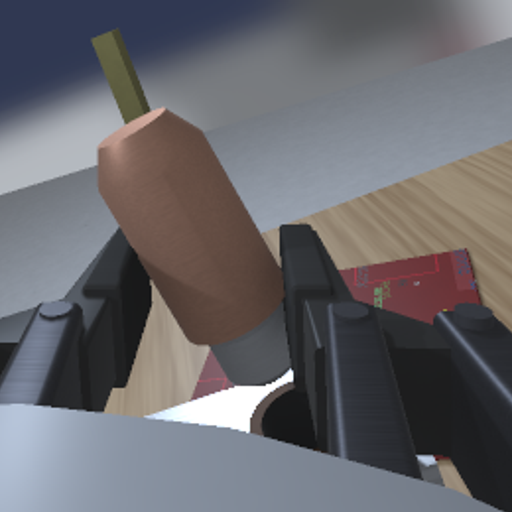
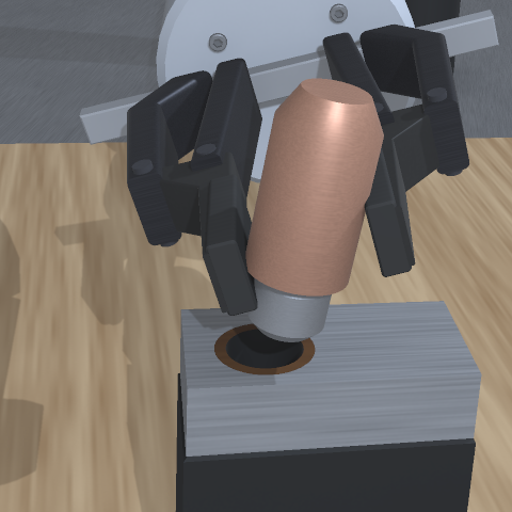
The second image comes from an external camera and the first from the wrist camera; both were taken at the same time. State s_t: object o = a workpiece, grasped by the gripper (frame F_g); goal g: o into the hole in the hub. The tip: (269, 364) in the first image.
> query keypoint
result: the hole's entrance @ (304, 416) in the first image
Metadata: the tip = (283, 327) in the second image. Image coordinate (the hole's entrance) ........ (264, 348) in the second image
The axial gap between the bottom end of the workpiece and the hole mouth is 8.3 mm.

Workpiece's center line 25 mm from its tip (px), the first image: (207, 257)
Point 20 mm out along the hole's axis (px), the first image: (268, 323)
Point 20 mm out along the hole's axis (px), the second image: (268, 266)
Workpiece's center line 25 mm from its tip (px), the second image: (307, 222)
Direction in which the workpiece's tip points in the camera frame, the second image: [-0.24, 0.91, 0.33]
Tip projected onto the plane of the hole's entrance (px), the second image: (282, 361)
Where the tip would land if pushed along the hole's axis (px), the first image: (283, 400)
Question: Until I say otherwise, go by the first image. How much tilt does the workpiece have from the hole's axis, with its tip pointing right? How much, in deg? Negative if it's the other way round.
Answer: 8
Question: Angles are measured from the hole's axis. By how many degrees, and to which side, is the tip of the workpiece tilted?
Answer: 8° to the right
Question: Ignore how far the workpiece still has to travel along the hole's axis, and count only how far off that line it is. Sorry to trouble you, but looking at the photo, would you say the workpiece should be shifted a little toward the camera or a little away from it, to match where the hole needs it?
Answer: toward
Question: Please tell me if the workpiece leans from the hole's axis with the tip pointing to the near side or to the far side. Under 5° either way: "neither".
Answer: neither
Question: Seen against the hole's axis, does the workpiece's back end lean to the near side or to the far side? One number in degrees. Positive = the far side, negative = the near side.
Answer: 1
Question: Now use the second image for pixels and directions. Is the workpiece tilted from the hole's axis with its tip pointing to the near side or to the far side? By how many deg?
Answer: 0°
